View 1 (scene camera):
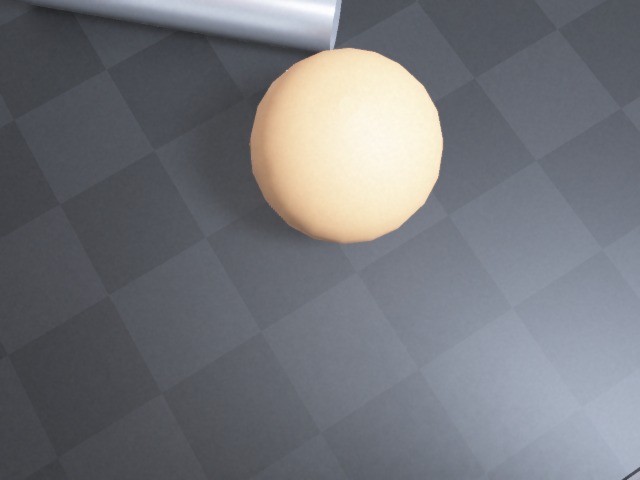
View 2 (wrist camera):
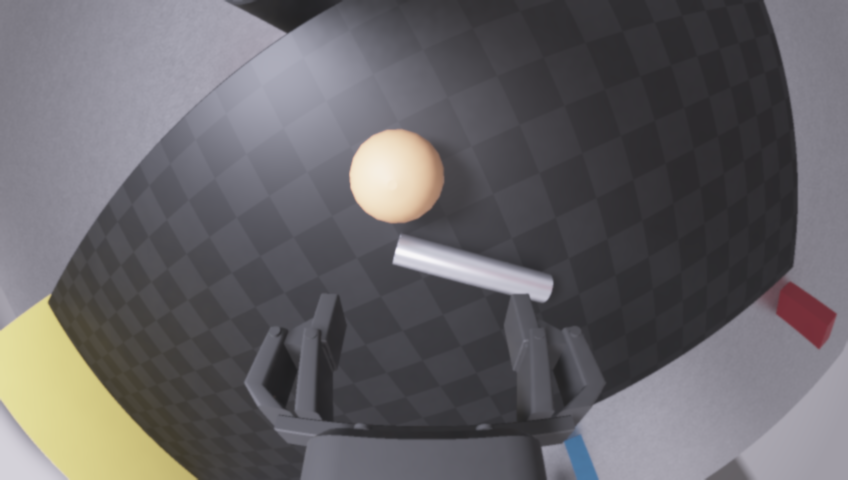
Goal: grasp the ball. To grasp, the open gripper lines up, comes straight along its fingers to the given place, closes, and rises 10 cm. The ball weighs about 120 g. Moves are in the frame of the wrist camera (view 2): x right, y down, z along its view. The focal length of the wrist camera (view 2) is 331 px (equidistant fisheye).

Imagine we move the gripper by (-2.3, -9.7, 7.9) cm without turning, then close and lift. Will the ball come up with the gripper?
No

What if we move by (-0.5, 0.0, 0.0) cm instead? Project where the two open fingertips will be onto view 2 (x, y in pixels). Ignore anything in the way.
(333, 310) and (496, 310)

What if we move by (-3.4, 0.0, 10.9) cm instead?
(334, 279) and (426, 280)
